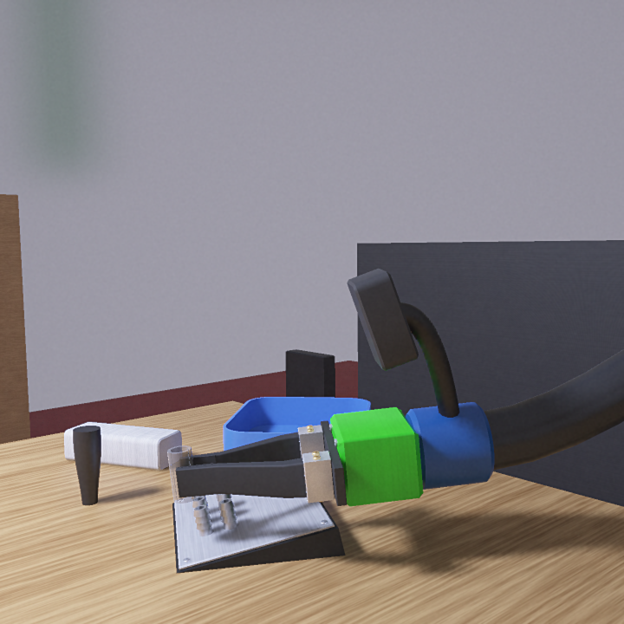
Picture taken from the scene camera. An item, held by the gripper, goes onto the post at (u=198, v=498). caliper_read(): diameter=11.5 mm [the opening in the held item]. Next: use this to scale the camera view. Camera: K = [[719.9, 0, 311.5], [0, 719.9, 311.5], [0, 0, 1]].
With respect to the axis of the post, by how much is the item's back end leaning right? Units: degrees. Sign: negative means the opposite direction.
5.0
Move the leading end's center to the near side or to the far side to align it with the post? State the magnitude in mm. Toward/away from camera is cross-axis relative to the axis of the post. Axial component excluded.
far side, 34.3 mm
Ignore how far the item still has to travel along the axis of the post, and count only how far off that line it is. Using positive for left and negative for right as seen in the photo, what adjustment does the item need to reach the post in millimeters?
-8.6 mm
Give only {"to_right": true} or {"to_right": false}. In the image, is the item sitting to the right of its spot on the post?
{"to_right": false}
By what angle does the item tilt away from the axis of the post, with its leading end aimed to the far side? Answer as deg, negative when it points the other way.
1.3
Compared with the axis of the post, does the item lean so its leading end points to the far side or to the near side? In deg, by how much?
far side, 1.3°
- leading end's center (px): [185, 498]
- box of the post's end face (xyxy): [192, 496, 204, 501]
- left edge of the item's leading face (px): [173, 501]
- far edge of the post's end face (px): [198, 496]
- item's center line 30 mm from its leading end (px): [180, 455]
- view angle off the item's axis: 69.2°
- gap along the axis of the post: 14.8 mm
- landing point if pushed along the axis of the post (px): [190, 519]
